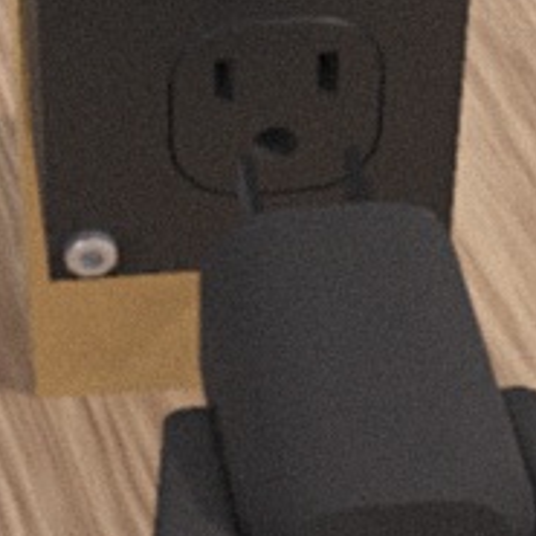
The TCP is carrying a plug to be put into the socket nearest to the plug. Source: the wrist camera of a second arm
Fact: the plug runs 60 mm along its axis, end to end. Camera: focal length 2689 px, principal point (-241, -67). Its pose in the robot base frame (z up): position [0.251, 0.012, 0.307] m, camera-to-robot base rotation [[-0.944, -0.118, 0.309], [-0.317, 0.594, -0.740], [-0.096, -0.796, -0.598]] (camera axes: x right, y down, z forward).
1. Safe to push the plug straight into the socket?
Yes. It's lined up and straight, so slide it straight in.
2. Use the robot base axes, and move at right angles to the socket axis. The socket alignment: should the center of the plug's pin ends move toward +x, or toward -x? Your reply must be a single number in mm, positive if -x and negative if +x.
0.0
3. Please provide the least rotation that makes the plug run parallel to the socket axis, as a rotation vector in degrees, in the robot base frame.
[0, 0, 0]
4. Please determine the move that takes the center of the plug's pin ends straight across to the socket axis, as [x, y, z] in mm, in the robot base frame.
[0.0, 0.0, 0.4]
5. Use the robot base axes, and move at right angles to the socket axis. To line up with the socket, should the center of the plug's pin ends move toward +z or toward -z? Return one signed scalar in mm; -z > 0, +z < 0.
-0.4
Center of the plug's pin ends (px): (296, 197)
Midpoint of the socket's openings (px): (275, 109)
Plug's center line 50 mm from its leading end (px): (375, 516)
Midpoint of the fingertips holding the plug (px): (350, 409)
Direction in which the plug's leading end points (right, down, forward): [-0.01, -0.60, 0.80]
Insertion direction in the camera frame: [0.00, -0.60, 0.80]
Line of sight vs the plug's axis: 44°
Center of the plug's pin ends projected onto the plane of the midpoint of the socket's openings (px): (275, 111)
